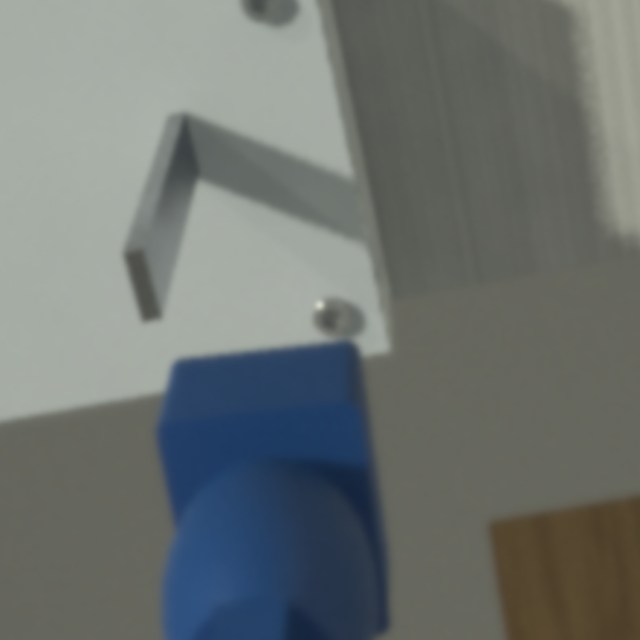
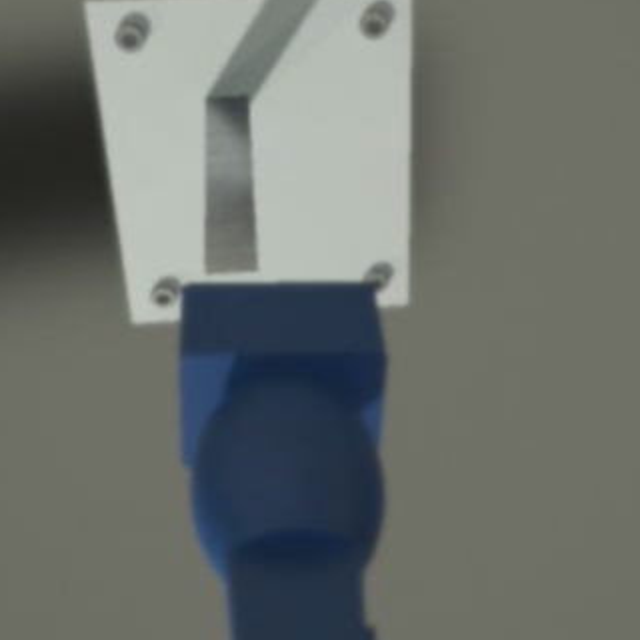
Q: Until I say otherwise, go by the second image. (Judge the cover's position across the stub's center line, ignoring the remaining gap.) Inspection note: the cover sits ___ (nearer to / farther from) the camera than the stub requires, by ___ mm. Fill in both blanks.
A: Nearer to, 12.1 mm
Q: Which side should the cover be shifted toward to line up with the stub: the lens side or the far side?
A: the far side
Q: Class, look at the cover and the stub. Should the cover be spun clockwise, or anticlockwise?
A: anticlockwise
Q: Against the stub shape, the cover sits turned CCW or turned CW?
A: CW
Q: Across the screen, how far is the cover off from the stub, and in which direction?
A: 4.4 mm to the right
